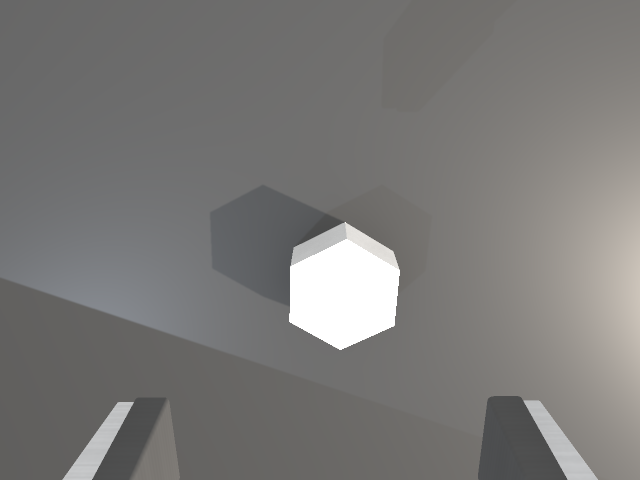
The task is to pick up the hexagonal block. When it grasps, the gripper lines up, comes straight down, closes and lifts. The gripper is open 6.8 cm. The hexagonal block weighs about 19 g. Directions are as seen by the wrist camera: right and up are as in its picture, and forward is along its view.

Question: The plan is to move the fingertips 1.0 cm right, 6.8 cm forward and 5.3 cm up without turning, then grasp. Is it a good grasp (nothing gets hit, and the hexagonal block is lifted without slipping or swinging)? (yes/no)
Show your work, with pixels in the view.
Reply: Open fingertips: (256, 216) and (448, 215)
Their height above the table: 0.5 cm
Way in: clear.
The fingers overlap it by 1.2 cm from their tips.
They only catch its edge, so the first finger pushes it aside.
Answer: no
